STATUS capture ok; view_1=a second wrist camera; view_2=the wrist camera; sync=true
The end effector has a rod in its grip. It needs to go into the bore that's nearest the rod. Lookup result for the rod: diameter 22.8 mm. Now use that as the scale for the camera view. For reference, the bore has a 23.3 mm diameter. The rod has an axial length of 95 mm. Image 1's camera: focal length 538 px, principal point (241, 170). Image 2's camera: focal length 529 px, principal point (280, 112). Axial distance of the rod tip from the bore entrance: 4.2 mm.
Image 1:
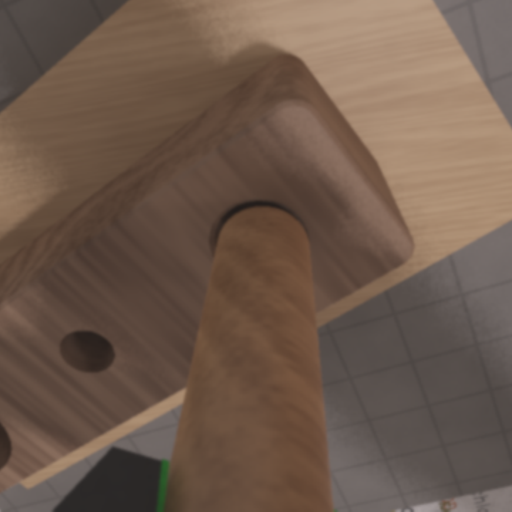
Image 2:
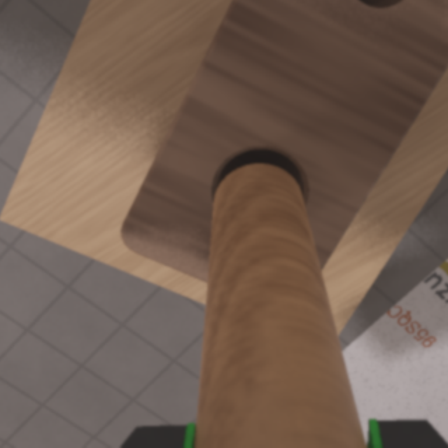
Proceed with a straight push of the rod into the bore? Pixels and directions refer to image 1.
No. Tilt the rod's back end 2° to the far side, pivoting on its tip. Shift the rod 1 mm left and 1 mm to the far side. Then push it straight in.
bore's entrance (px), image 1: (258, 242)
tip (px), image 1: (263, 247)
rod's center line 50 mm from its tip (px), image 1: (253, 404)
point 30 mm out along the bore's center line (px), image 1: (257, 321)
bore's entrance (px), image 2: (260, 191)
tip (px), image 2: (258, 204)
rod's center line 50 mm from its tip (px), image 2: (271, 348)
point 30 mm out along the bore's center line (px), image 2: (260, 254)
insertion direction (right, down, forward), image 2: [-0.04, -0.29, 0.96]
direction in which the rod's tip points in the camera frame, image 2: [-0.08, -0.32, 0.95]
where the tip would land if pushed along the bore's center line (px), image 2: (258, 197)
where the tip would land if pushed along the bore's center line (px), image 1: (263, 238)
